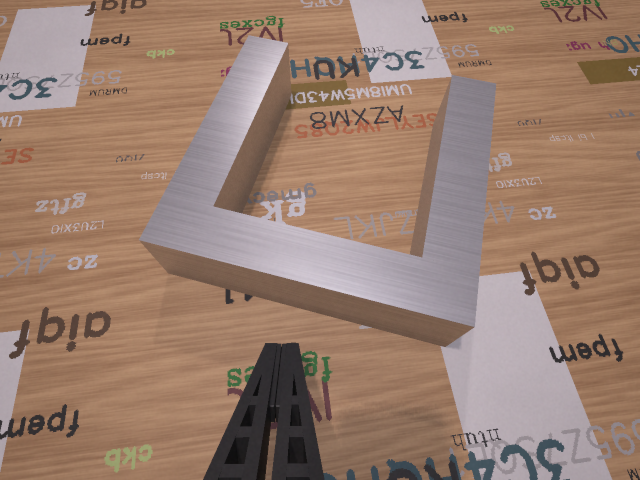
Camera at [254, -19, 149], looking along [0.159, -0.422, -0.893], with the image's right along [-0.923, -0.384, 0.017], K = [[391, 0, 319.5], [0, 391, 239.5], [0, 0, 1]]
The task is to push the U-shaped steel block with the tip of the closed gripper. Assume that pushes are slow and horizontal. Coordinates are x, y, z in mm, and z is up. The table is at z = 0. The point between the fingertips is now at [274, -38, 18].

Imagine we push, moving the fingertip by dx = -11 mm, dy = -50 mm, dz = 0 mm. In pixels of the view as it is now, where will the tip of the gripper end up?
[364, 238]

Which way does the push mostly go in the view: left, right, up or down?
up

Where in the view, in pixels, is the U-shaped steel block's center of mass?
[330, 197]

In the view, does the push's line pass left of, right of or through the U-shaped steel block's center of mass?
Right of it

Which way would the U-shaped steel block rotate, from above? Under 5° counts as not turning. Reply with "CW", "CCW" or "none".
CCW
